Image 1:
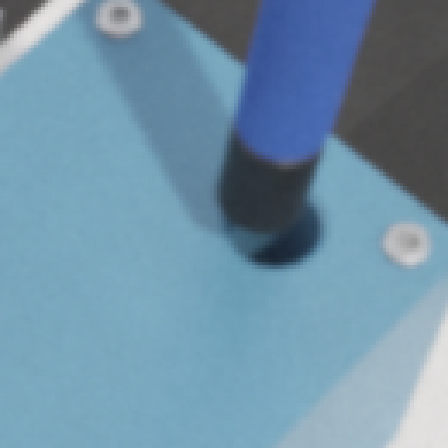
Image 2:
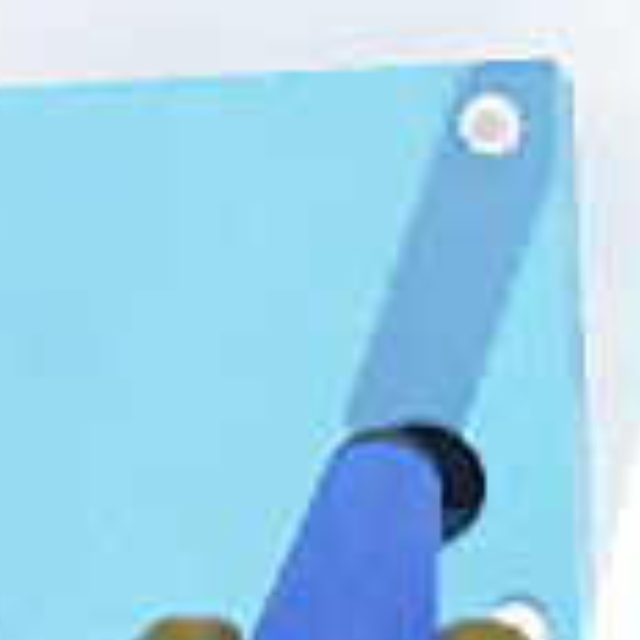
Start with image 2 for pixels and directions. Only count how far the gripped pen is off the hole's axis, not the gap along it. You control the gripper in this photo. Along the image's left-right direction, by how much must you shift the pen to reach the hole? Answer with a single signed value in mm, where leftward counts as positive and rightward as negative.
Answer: -2.8 mm

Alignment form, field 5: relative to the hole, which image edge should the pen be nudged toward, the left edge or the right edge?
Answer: Right edge

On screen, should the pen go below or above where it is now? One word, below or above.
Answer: below

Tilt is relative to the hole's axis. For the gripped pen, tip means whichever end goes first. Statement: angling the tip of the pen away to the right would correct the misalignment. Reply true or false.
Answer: true

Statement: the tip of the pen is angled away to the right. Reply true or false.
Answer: false

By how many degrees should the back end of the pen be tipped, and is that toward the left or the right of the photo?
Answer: 4°, toward the left.
